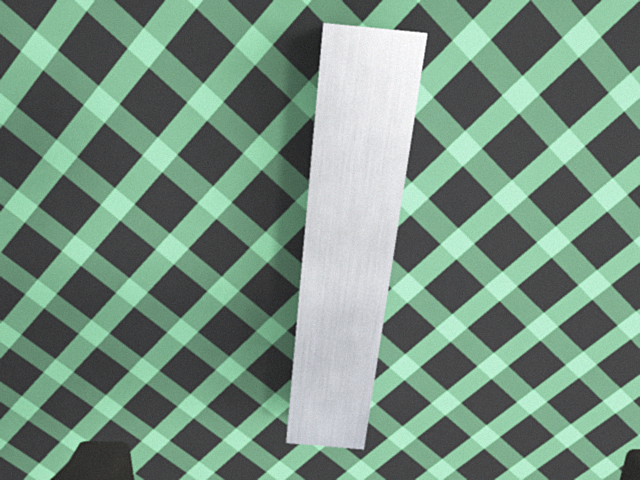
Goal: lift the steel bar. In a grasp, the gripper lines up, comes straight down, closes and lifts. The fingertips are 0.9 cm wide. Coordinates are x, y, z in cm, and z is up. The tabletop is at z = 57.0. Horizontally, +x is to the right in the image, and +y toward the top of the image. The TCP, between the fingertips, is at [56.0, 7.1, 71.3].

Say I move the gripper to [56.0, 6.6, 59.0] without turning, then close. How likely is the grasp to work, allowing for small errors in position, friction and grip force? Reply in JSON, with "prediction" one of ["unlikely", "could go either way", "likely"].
{"prediction": "could go either way"}
